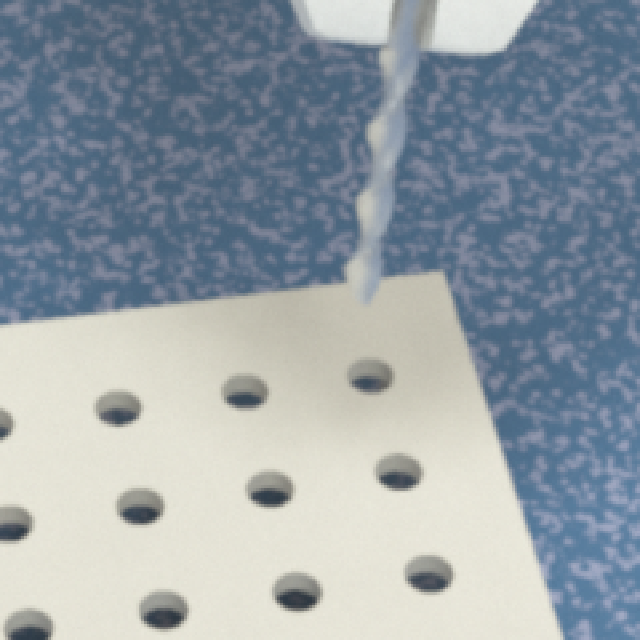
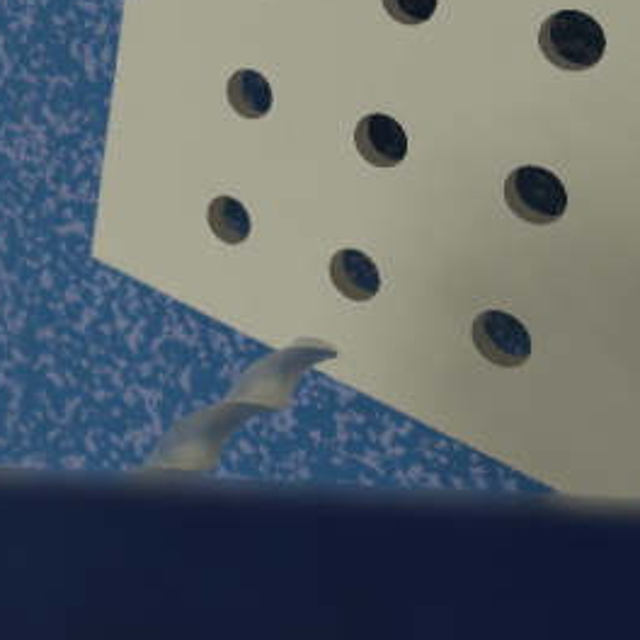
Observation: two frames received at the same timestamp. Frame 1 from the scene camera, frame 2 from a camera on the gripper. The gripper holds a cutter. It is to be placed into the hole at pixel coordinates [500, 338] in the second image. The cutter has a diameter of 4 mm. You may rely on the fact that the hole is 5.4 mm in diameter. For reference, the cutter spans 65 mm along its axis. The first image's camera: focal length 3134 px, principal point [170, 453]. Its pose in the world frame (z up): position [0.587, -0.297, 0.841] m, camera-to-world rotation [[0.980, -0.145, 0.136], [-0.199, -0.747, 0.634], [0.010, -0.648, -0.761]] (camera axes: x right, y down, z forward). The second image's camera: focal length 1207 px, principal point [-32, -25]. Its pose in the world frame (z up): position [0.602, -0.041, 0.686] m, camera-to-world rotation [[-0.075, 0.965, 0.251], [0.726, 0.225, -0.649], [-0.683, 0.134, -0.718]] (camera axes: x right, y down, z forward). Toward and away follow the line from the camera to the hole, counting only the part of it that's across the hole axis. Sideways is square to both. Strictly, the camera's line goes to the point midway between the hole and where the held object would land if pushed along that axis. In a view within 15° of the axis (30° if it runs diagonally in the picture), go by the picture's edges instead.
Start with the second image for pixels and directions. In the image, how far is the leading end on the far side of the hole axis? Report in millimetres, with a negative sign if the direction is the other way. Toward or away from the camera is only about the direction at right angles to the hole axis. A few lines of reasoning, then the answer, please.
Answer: The second image: leading end at [315, 348], hole at [500, 338]
The first image: leading end at [359, 292], hole at [370, 375]
Let g be the gap along the axis, d the offset away from the second image's camera, and s the offset downward in the second image
s ≈ -8.8 mm
In the second image it looks 10.9 mm out along the axis: 0.5 g + 0.86 d + 0.06 s = 10.9
In the first image it looks 8.7 mm out along the axis: 0.67 g - 0.17 d + 0.72 s = 8.7
Solving: g = 22.5 mm, d = 0.2 mm
=> 0.2

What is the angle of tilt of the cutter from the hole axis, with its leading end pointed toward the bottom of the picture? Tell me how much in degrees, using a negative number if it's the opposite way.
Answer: -1

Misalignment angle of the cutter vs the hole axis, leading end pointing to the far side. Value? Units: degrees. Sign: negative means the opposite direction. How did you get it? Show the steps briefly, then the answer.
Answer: If it were straight, the cutter would be seen about 36° from end-on
It's seen about 40° from end-on
Its tail end leans 40 - 36 = 4° to the far side, so its leading end points to the near side
=> -4
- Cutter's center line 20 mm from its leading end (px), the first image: [382, 156]
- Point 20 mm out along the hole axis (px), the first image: [381, 252]
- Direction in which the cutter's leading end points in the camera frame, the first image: [-0.07, 0.65, 0.76]
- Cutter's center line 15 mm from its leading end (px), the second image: [213, 430]
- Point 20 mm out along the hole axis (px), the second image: [409, 426]
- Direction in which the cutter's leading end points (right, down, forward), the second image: [0.69, -0.19, 0.69]
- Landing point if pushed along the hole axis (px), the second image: [428, 263]
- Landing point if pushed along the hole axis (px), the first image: [347, 431]
